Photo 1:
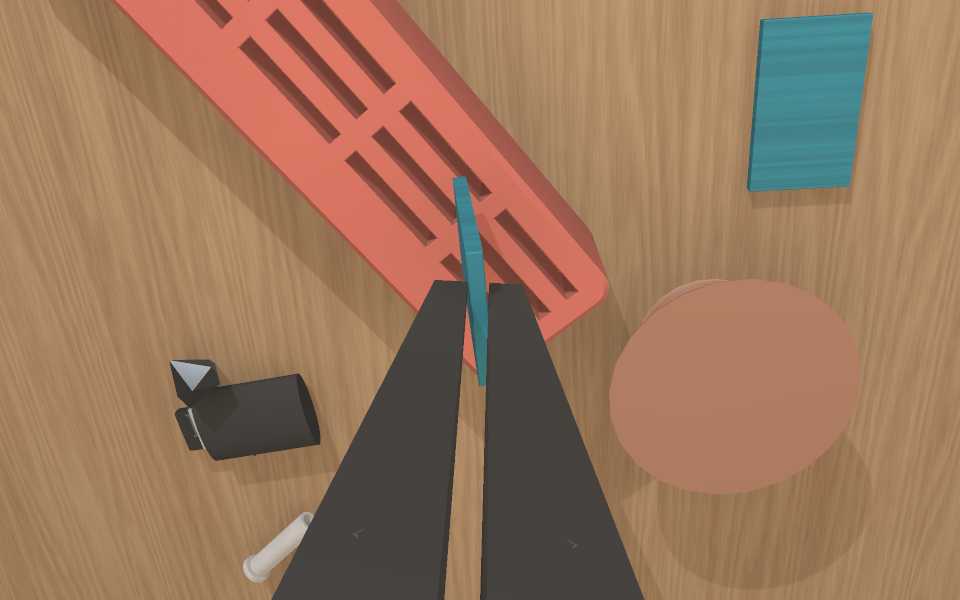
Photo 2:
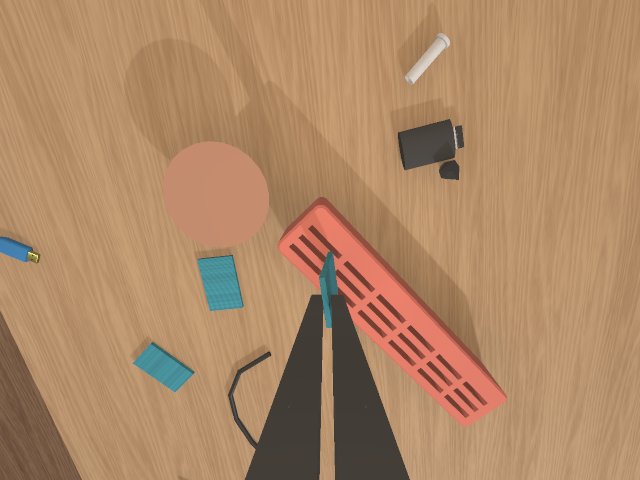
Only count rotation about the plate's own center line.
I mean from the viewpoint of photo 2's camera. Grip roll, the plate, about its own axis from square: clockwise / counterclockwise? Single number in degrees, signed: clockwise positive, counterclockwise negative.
-8
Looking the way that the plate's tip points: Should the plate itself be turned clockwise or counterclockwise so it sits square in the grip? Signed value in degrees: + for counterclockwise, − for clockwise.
-8
